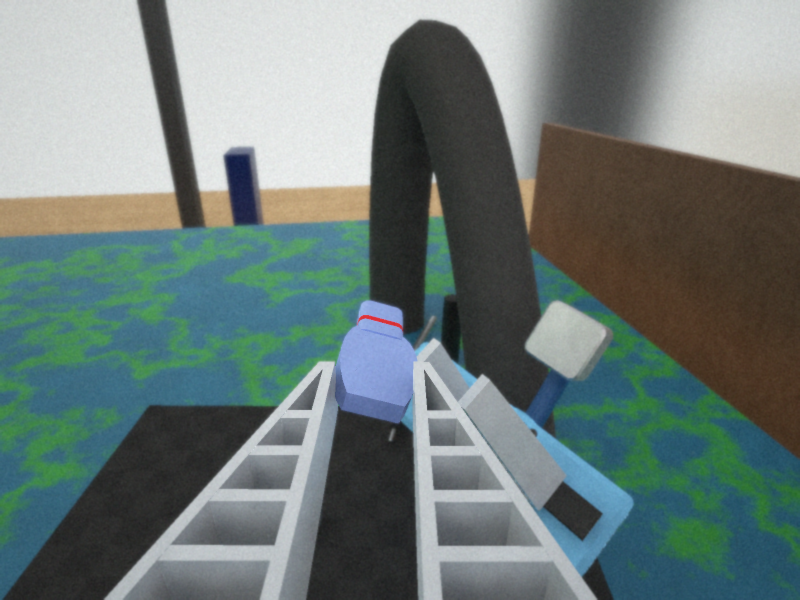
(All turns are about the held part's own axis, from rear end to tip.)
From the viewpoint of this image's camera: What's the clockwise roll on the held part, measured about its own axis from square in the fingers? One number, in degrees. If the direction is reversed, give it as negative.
+17
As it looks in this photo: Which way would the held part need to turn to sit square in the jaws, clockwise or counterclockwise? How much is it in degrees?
counterclockwise, 17°
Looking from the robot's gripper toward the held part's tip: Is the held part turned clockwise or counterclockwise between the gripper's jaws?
clockwise
